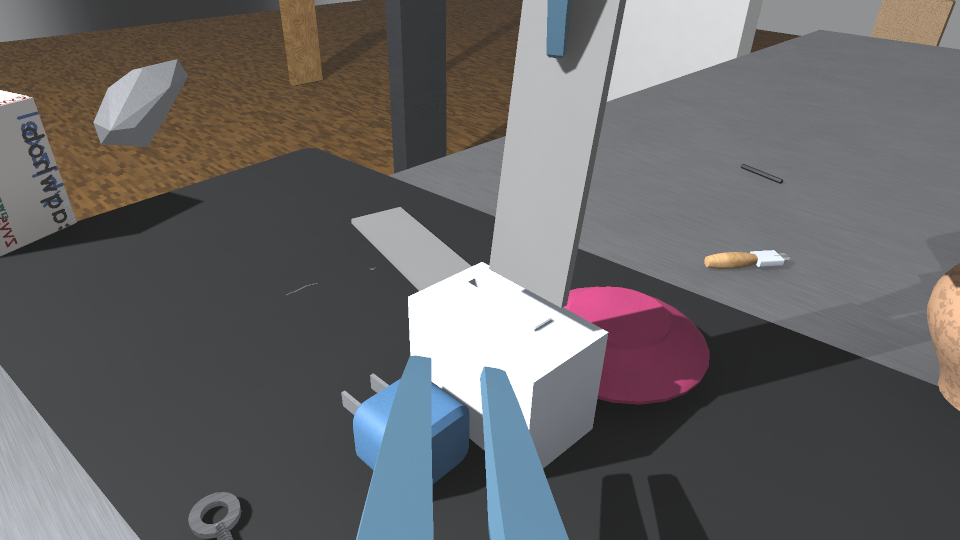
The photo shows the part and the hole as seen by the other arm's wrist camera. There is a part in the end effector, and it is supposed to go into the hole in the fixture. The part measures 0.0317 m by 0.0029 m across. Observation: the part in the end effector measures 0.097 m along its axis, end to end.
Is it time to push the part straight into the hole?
Not yet. Swing the part's rear end 4 deg left and 5 deg towards the camera, pivoting on its tip. Move the part 7.5 mm left and 6.4 mm away from the camera. Then slide it straight in.
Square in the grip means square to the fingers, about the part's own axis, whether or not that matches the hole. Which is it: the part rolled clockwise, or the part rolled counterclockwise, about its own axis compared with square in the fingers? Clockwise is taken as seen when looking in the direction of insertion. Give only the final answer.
clockwise
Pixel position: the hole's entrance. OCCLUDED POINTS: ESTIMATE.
(503, 298)
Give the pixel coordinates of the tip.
(526, 286)
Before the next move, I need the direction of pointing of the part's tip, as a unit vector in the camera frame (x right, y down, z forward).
[-0.10, 0.89, 0.44]
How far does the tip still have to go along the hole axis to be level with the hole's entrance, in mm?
9.8 mm
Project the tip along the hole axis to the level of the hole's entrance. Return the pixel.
(524, 311)
